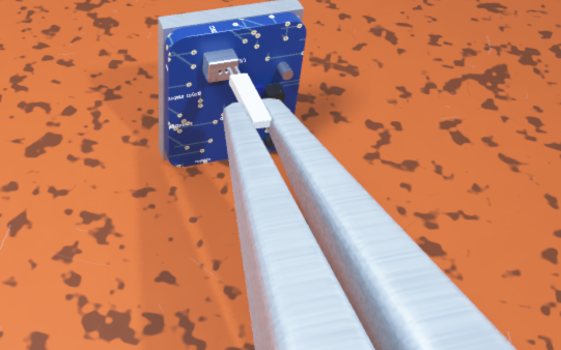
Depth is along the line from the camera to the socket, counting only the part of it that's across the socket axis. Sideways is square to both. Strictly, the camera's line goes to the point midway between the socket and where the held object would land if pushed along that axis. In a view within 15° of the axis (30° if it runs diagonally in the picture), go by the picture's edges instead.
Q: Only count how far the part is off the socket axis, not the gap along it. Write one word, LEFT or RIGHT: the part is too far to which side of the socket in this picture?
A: RIGHT

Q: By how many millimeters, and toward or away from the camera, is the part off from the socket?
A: 8.4 mm toward the camera.
